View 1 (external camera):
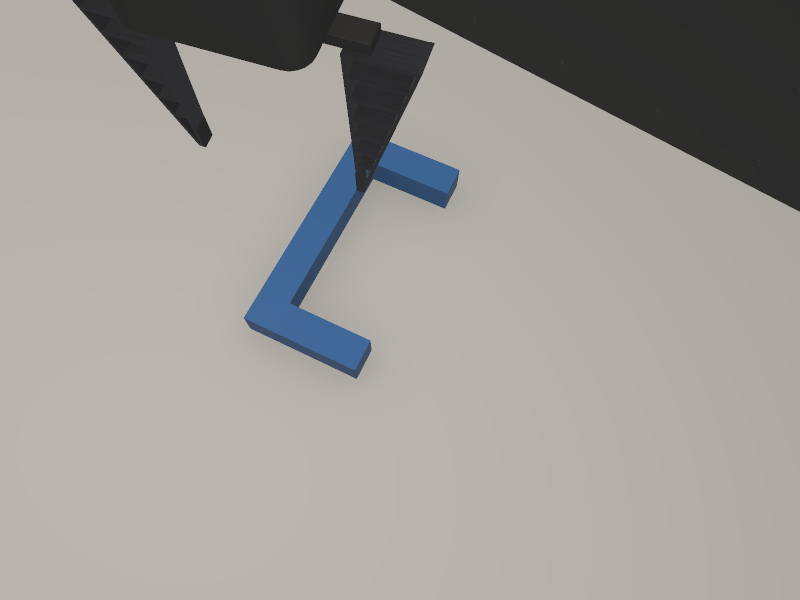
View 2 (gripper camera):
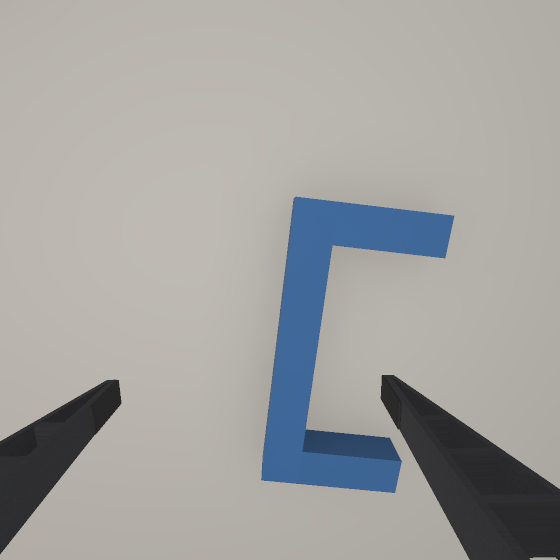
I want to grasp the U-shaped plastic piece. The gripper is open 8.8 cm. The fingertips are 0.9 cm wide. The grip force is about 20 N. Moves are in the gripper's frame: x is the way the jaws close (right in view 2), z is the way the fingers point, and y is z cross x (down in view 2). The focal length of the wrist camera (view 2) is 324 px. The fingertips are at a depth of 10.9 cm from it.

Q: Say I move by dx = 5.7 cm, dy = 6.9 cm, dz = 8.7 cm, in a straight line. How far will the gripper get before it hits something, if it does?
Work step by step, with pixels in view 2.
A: Path of the gripper's tip: (250, 389) to (354, 415)
Height above the table: 6.4 cm to -2.3 cm
After 9.3 cm, a finger hits the table at (418, 403).
Answer: About 9.3 cm
